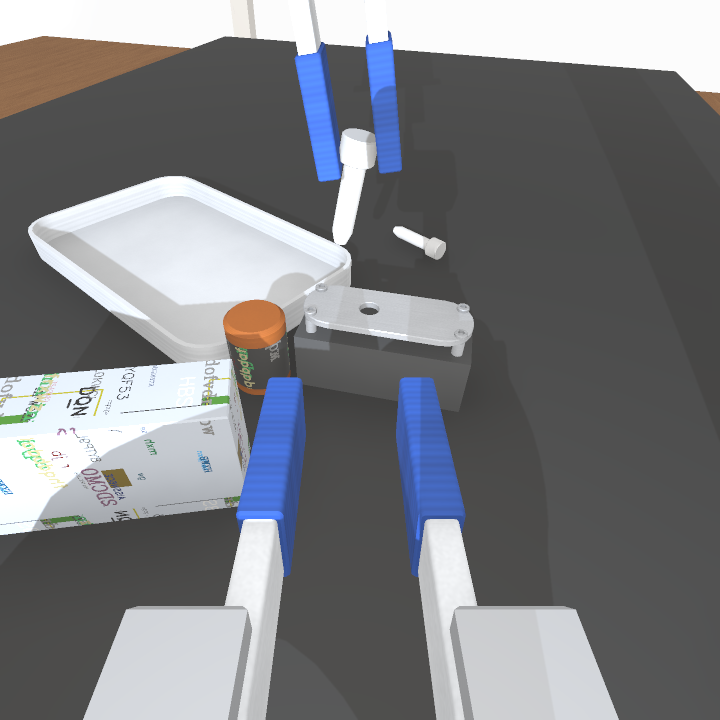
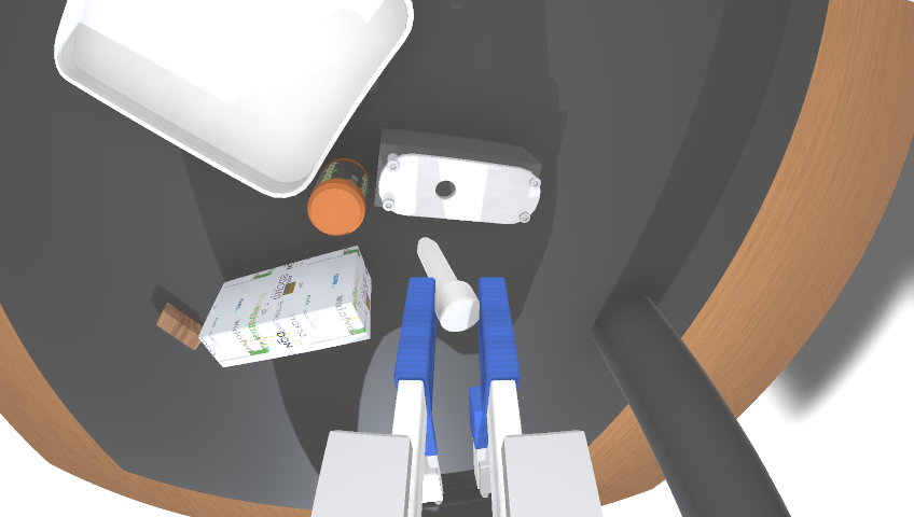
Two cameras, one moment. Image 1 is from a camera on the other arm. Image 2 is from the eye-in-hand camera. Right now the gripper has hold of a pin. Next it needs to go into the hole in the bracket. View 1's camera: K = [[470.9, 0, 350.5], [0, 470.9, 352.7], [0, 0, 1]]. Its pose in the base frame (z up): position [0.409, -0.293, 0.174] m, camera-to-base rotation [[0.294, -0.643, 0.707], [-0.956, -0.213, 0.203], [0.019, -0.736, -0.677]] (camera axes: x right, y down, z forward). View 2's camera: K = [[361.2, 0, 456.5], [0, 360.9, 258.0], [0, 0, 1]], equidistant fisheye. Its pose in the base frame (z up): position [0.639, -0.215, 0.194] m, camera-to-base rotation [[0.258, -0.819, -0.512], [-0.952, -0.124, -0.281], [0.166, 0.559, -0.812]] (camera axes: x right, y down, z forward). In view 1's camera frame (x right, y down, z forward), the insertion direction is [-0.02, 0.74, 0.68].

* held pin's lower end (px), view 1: (340, 241)
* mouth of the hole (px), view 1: (369, 308)
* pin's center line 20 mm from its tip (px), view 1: (349, 195)
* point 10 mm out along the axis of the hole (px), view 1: (370, 290)
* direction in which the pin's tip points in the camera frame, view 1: [-0.19, 0.71, 0.68]
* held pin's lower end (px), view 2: (424, 243)
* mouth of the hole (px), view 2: (445, 190)
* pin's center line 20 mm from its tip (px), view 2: (440, 273)
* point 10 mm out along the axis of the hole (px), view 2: (448, 199)
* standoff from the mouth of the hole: 37 mm
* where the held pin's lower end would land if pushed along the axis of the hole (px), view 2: (417, 201)
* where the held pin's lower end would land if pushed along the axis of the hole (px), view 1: (339, 313)

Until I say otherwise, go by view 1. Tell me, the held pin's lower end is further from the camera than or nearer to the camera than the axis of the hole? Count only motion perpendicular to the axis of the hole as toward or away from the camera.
nearer

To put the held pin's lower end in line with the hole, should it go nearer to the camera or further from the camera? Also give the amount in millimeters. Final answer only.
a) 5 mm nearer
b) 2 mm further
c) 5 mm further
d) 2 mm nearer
c

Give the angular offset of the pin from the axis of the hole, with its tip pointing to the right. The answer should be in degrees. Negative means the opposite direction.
-9.7

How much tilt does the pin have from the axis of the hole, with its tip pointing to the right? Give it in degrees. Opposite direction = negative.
-9.7

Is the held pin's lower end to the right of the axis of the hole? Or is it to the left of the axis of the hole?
left

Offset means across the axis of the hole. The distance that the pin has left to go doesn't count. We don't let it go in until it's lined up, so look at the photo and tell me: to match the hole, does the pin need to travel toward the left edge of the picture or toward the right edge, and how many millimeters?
Toward the right edge, 13 mm

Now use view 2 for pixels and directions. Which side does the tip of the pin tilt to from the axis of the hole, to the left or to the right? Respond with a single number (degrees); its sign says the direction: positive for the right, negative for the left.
-9.4
